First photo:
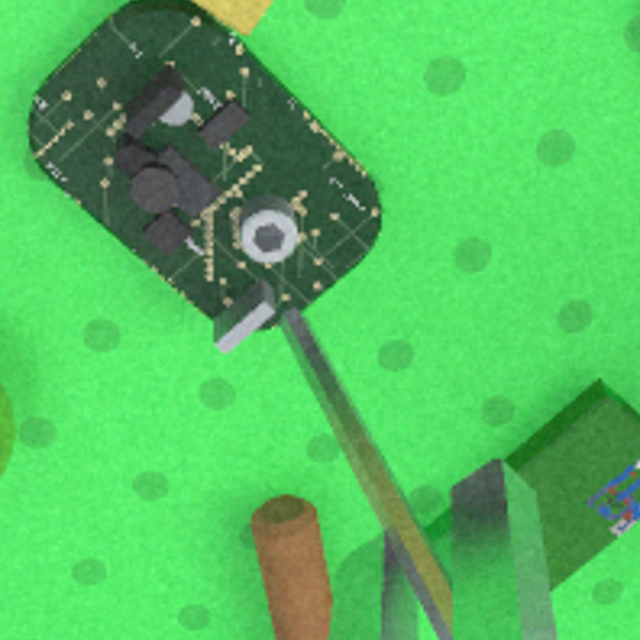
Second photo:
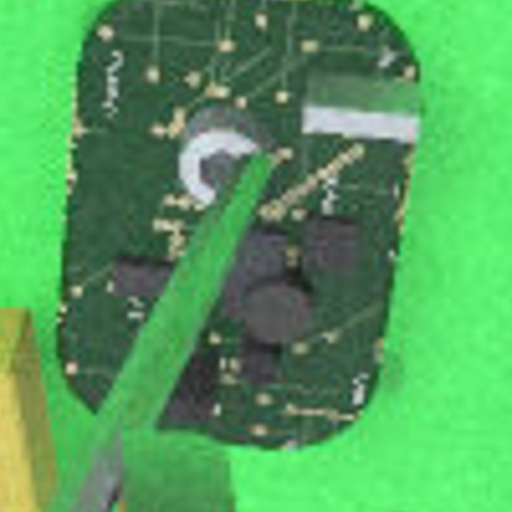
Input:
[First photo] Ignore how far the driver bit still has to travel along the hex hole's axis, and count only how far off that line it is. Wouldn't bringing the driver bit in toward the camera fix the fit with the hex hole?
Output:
Yes

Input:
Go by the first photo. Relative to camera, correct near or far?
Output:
Near

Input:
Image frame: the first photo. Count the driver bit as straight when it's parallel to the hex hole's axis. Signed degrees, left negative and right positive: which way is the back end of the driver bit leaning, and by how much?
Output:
+9°

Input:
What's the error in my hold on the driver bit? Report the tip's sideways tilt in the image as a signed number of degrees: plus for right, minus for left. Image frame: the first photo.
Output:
-9°

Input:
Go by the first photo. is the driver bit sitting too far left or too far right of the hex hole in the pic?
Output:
too far right

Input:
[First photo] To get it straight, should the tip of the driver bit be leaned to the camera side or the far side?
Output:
Lean it 2° to the camera side.

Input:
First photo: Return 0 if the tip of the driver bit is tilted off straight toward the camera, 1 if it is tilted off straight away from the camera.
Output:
1
